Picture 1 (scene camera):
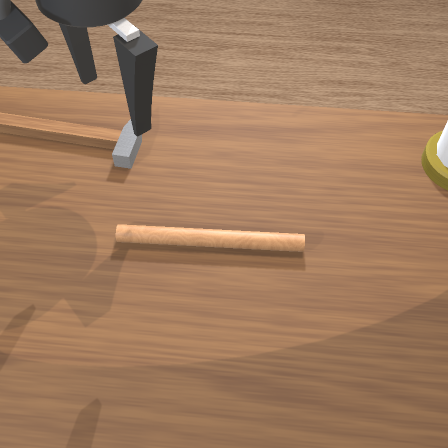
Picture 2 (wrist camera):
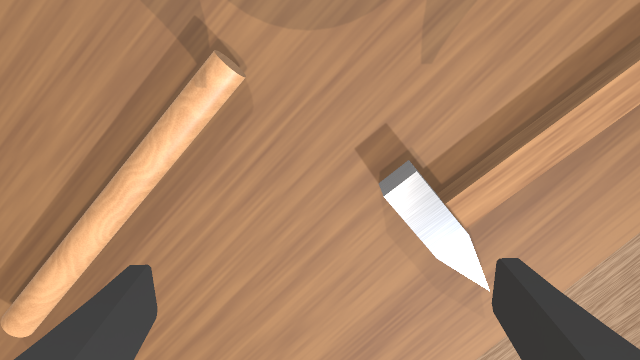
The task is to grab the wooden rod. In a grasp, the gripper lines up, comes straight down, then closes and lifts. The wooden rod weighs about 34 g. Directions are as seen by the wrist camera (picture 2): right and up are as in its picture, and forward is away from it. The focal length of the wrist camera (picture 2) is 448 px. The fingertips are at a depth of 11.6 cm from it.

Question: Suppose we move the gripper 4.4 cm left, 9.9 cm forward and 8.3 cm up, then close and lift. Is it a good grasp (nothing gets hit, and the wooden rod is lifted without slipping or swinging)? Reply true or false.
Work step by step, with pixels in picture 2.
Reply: Open fingertips: [139, 65] and [322, 62]
Their height above the table: 1.2 cm
Way in: clear.
The fingers overlap it by 0.7 cm from their tips.
They meet a corner or a slope.
That's too steep for friction to hold.
Answer: false
